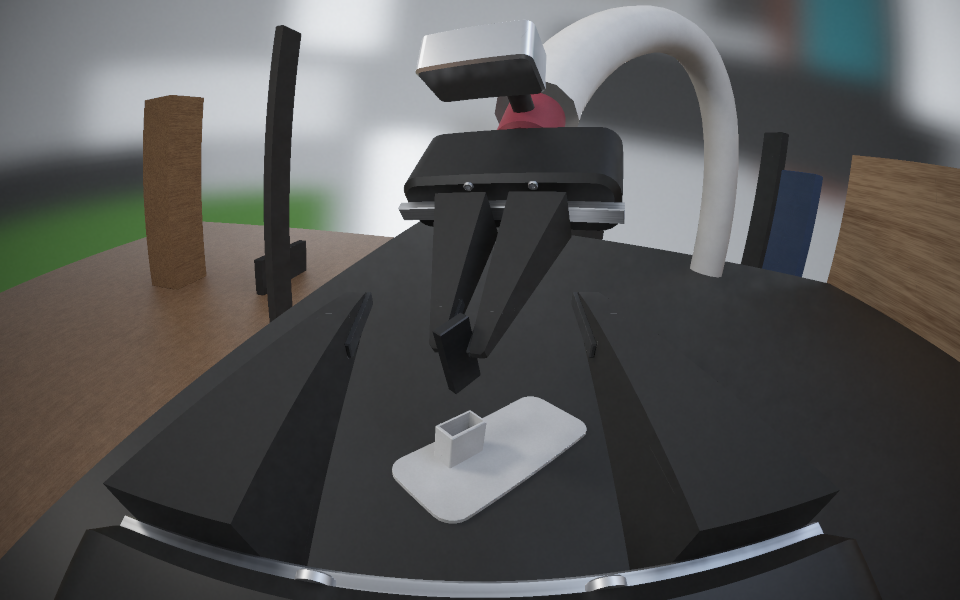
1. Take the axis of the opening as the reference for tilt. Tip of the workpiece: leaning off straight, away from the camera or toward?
Away
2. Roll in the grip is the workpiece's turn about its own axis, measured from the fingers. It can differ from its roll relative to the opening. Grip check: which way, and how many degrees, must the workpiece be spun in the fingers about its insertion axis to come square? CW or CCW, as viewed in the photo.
CCW 27°
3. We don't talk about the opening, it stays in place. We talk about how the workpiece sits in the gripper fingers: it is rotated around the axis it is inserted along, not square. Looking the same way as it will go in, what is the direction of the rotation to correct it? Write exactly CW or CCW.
CCW
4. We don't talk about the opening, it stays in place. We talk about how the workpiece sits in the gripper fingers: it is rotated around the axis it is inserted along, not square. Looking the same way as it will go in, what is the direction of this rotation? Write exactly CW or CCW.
CW
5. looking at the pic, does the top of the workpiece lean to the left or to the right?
left
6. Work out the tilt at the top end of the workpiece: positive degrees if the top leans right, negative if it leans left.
-14°
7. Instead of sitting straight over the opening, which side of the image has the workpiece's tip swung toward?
Right
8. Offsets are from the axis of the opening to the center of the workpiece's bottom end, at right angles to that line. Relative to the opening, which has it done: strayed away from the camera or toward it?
away
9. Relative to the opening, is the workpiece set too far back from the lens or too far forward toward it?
Too far back from the lens, 6.1 mm.
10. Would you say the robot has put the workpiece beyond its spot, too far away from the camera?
Yes
